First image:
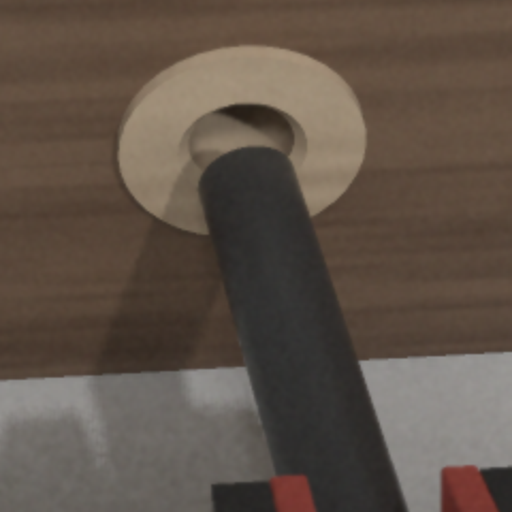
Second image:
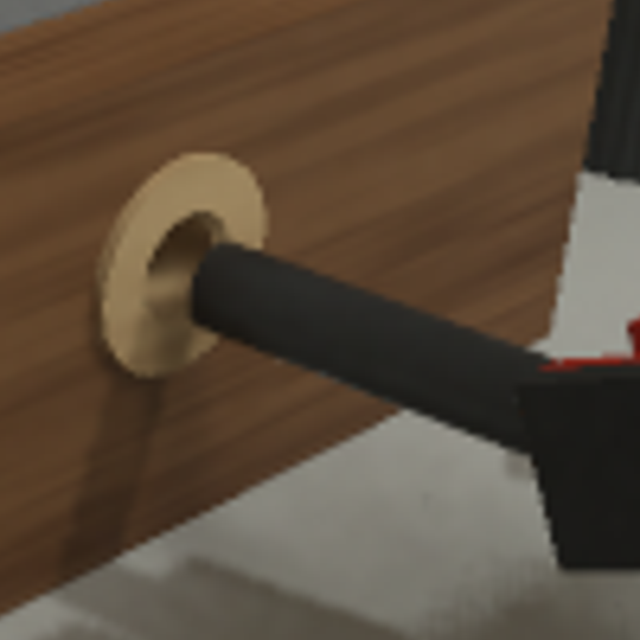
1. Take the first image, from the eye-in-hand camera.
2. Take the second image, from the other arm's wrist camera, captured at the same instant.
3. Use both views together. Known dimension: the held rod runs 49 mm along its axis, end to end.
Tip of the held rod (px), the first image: (246, 182)
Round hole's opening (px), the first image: (242, 151)
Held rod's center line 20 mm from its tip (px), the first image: (304, 371)
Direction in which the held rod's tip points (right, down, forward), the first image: [-0.19, -0.68, 0.71]
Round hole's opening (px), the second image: (186, 268)
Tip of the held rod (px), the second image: (215, 284)
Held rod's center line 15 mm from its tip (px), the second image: (362, 340)
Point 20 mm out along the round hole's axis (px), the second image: (363, 352)
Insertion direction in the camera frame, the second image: [-0.64, -0.42, 0.65]
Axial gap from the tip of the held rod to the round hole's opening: 3.5 mm
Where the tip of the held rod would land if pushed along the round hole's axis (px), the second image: (186, 270)
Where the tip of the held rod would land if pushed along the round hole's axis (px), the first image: (242, 152)
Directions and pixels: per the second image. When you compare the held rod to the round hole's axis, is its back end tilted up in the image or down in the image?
Up
